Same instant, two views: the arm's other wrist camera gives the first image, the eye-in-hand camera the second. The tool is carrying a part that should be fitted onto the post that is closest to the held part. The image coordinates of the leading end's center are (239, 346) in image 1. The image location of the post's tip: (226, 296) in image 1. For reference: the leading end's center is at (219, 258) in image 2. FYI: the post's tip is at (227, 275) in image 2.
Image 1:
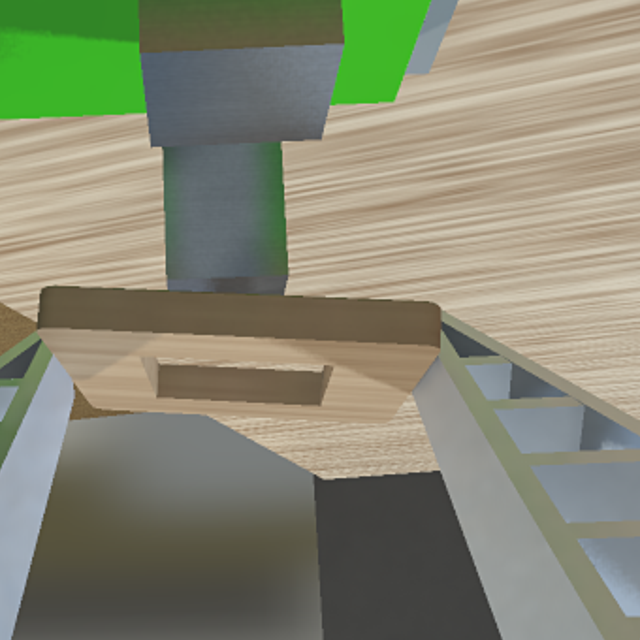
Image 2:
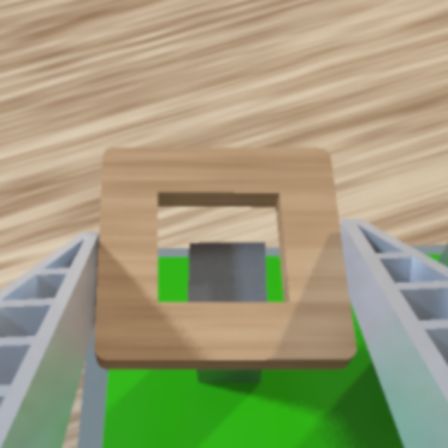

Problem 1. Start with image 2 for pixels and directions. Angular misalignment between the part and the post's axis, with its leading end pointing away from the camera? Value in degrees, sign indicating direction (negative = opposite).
0

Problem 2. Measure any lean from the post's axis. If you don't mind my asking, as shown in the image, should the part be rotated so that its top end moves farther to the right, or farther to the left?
Its top end should move 6° farther to the left.

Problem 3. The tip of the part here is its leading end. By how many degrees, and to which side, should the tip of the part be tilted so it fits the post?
6° to the right

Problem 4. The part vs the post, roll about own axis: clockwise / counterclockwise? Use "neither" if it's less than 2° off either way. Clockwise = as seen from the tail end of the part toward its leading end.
Counterclockwise
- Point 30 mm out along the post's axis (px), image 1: (234, 483)
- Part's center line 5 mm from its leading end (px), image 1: (237, 376)
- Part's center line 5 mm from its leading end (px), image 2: (220, 247)
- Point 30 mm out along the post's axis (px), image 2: (225, 205)
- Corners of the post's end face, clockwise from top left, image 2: (189, 242), (265, 241), (267, 310), (187, 311)
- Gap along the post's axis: 8.2 mm
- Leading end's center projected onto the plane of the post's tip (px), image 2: (219, 275)
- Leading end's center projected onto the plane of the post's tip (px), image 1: (236, 296)
